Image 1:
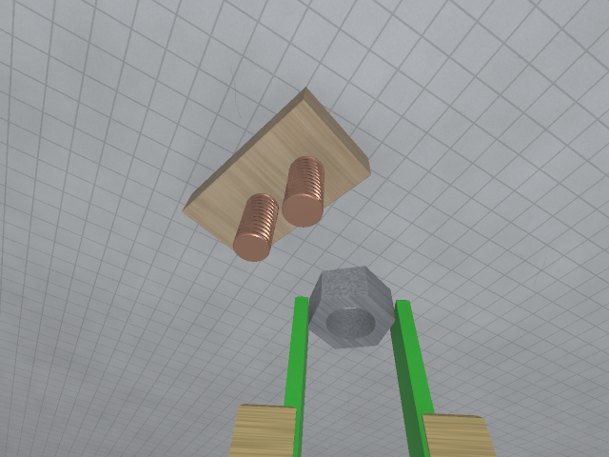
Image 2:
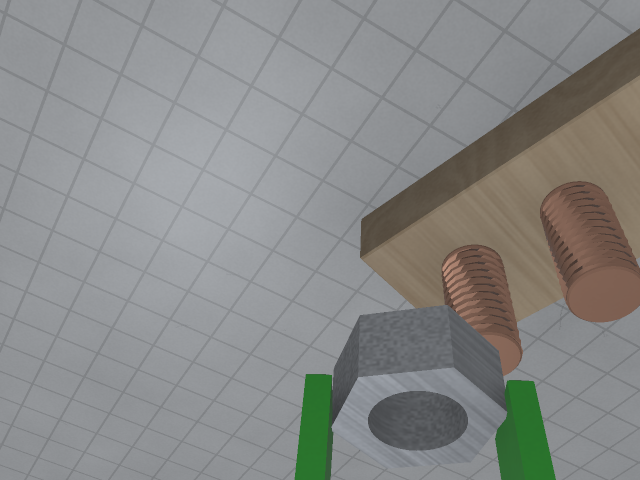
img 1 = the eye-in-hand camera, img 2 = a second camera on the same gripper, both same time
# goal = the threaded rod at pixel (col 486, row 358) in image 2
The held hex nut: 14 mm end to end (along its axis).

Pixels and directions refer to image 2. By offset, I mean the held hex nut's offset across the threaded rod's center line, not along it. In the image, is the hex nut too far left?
Yes
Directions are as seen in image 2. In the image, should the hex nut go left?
No
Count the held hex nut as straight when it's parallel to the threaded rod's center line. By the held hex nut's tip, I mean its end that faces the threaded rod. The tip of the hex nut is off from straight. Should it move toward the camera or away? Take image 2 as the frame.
away
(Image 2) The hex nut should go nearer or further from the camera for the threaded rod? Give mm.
Further, 24 mm.
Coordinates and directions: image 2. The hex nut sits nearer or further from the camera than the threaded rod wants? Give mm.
Nearer, 24 mm.
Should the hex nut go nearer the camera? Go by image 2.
No
